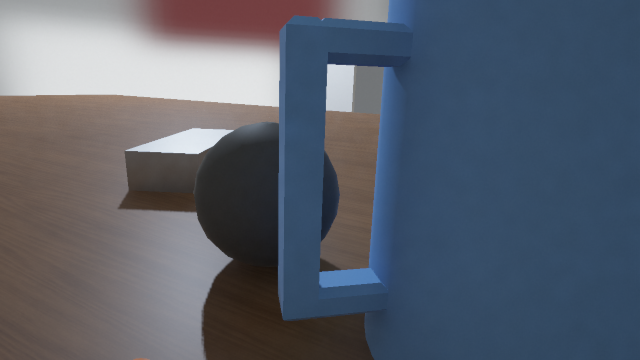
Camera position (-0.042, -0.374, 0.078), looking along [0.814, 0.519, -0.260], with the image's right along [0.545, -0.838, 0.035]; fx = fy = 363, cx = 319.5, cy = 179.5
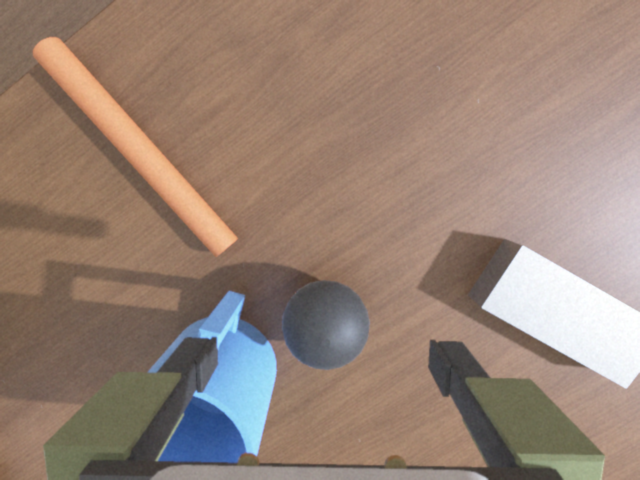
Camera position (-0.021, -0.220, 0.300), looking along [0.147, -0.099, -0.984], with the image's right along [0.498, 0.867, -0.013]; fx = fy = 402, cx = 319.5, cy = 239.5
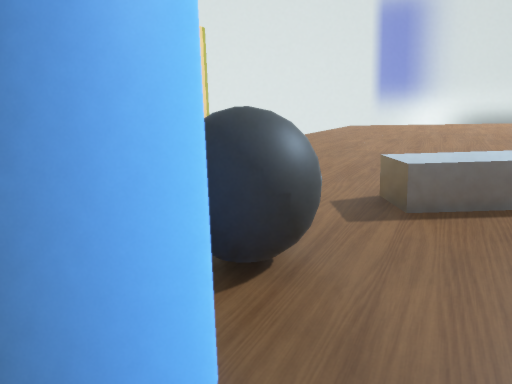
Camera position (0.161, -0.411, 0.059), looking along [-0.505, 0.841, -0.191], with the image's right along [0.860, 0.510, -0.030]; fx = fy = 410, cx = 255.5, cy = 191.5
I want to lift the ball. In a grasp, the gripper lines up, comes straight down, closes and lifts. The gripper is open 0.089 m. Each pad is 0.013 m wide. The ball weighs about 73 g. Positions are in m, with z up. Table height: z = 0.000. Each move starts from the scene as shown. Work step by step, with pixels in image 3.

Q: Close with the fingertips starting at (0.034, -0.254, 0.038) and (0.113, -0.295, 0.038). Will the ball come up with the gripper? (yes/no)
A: Open fingertips: (195, 157) and (313, 180)
Their height above the table: 0.038 m
Way in: clear.
The fingers overlap it by 0.023 m from their tips.
Width at the pads: 0.059 m
Once gripped, the pads press on it about 10° from head-on.
Weight: about 73 g
Center of mass: (244, 184), 0.002 m horizontally from the middle of where it's gripped
The pads can hold that.
Answer: yes

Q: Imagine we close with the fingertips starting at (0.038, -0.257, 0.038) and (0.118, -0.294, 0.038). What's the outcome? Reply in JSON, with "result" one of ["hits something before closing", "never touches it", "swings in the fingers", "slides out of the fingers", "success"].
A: Open fingertips: (199, 159) and (332, 182)
Their height above the table: 0.038 m
Way in: clear.
The fingers overlap it by 0.024 m from their tips.
Width at the pads: 0.059 m
Once gripped, the pads press on it about 10° from head-on.
Weight: about 73 g
Center of mass: (244, 184), 0.001 m horizontally from the middle of where it's gripped
The pads can hold that.
Answer: {"result": "success"}
